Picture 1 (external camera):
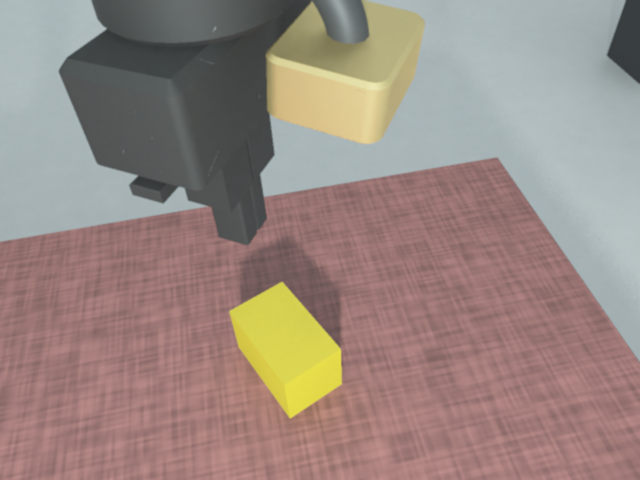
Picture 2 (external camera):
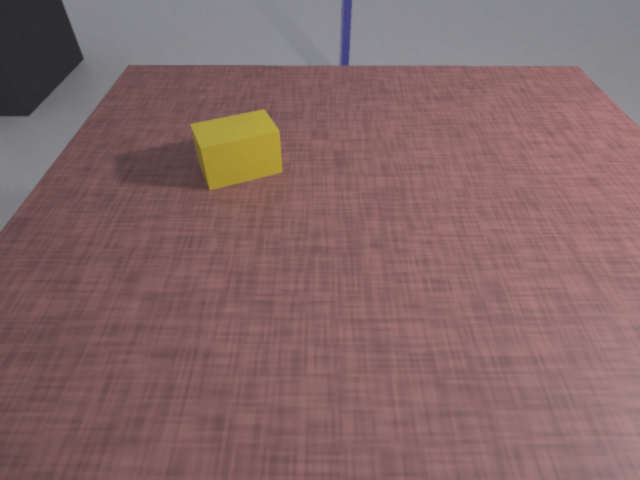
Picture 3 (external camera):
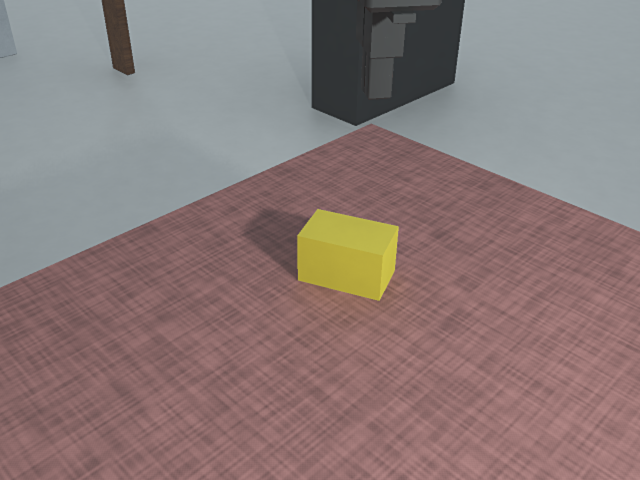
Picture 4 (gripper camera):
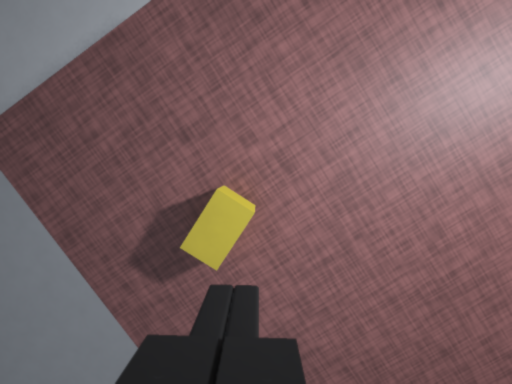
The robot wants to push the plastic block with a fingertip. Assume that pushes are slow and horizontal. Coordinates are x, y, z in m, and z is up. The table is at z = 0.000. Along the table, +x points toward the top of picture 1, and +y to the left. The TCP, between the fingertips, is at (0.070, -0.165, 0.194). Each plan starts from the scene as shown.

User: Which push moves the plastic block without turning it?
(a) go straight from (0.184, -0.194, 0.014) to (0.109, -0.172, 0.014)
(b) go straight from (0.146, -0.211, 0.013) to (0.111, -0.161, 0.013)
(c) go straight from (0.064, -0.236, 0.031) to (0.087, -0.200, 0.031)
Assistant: (c)

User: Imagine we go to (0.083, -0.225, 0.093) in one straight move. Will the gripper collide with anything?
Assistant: No

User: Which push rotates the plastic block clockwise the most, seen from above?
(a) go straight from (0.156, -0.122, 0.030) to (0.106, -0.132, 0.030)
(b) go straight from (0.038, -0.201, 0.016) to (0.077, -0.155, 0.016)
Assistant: (b)

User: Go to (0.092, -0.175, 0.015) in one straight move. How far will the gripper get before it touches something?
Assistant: About 0.146 m

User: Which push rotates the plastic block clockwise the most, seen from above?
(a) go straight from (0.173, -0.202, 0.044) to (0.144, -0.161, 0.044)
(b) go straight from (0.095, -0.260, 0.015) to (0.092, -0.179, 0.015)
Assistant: (b)

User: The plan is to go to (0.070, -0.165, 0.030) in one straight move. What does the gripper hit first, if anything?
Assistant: The plastic block

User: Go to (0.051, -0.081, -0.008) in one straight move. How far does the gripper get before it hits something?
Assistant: About 0.212 m
